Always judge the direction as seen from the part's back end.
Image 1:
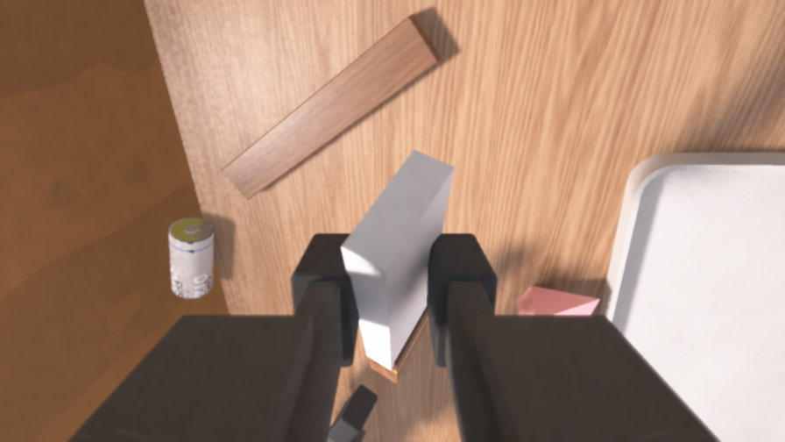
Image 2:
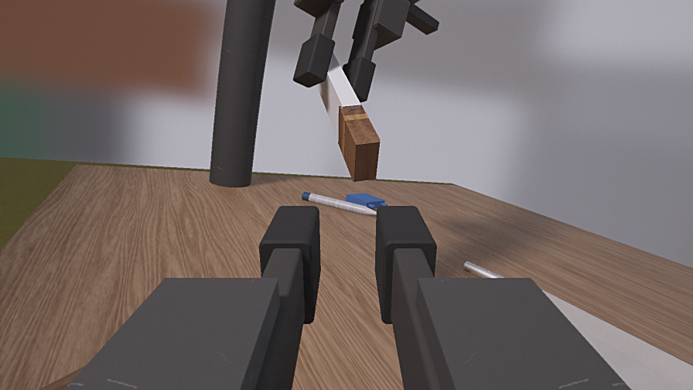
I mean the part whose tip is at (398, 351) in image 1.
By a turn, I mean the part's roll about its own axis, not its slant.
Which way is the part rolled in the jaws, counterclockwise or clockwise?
clockwise
